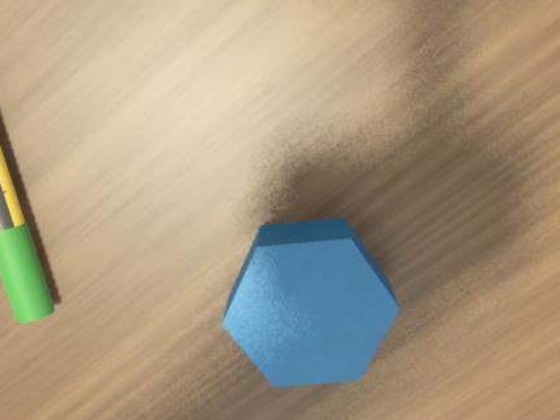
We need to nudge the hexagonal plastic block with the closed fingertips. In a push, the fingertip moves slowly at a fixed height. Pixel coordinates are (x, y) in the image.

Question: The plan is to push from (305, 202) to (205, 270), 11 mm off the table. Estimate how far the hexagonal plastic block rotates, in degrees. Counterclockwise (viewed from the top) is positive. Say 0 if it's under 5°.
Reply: 22

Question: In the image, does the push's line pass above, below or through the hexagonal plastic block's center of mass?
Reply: Above it

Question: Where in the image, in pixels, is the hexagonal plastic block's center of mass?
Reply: (309, 302)

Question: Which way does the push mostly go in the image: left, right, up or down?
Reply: left
